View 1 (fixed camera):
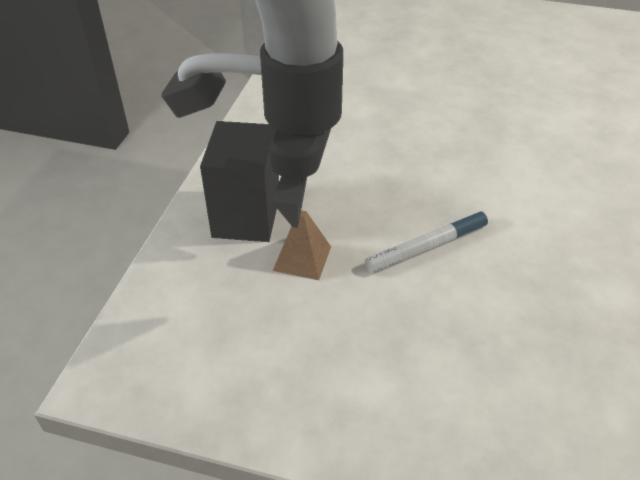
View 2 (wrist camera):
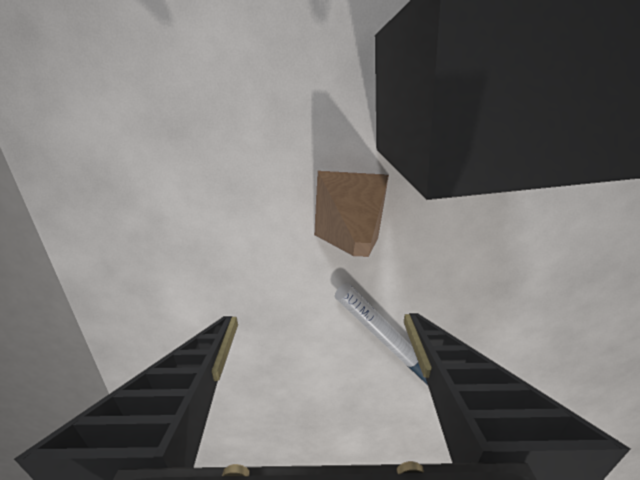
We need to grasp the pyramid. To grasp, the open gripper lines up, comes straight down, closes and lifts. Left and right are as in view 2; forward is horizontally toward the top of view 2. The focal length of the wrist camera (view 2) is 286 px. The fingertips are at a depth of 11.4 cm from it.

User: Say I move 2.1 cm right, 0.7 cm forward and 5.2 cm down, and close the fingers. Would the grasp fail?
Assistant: No.
